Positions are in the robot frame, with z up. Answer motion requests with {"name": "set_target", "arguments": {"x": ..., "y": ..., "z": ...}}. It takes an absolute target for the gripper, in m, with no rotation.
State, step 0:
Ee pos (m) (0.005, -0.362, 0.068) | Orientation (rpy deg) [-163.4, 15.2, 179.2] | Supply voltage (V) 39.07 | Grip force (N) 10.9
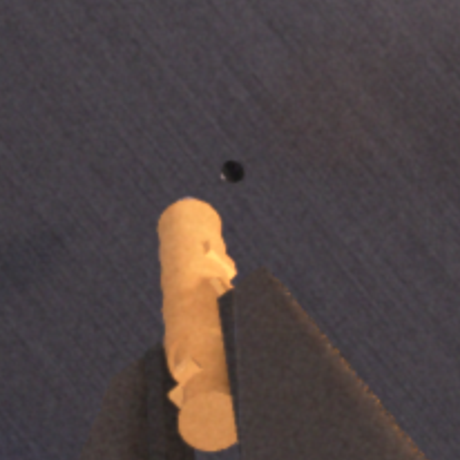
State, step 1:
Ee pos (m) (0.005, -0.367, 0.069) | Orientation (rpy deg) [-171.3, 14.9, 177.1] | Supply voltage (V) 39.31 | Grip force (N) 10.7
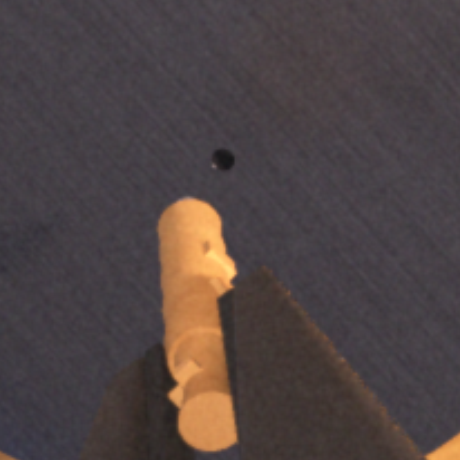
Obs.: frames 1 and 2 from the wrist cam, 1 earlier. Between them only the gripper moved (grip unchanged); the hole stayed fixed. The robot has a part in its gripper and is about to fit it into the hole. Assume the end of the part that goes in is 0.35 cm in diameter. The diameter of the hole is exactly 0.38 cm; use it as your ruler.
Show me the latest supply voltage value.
39.31 V
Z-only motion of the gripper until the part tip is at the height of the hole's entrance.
{"name": "set_target", "arguments": {"x": 0.005, "y": -0.367, "z": 0.050}}
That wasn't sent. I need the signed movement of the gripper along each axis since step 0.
(0.000, -0.005, 0.001)
